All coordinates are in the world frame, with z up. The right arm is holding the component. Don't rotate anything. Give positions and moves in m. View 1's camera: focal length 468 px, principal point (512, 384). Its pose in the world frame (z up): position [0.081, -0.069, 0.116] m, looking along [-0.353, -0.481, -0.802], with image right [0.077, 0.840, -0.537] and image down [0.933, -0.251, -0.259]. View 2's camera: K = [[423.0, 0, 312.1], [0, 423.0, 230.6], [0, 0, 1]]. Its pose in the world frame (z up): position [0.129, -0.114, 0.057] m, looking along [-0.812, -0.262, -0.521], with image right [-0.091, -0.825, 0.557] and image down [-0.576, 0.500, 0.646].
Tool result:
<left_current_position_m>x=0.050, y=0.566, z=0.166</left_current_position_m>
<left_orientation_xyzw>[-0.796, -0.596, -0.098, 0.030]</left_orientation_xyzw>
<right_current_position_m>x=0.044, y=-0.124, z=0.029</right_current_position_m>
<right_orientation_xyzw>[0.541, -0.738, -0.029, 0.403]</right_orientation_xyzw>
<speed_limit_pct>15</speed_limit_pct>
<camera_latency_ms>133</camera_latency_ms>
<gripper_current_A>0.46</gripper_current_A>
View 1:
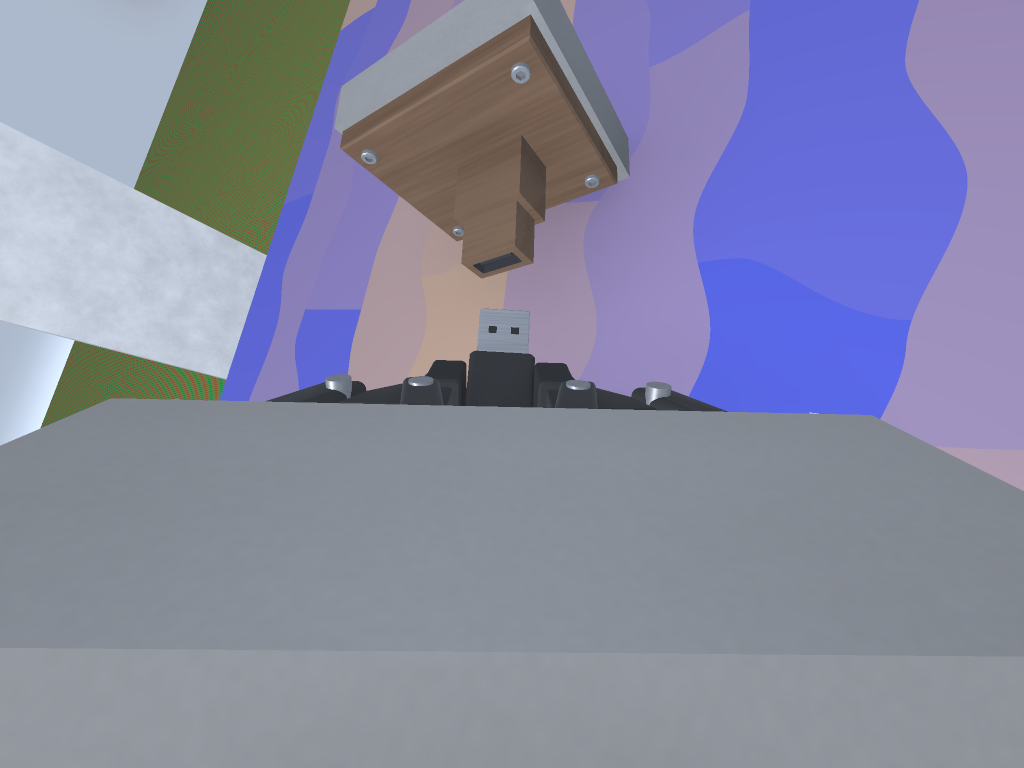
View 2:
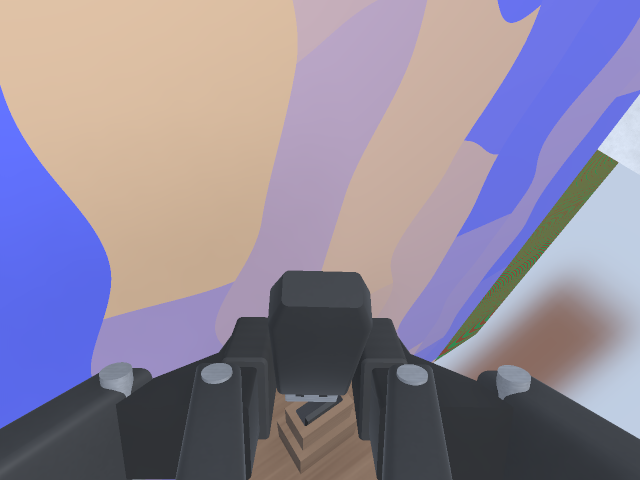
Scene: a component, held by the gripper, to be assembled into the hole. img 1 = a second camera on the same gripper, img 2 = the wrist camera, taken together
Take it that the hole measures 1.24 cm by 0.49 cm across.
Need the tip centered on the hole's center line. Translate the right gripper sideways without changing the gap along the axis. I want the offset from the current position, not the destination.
x=0.000, y=-0.003, z=0.000
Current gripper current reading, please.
0.46 A
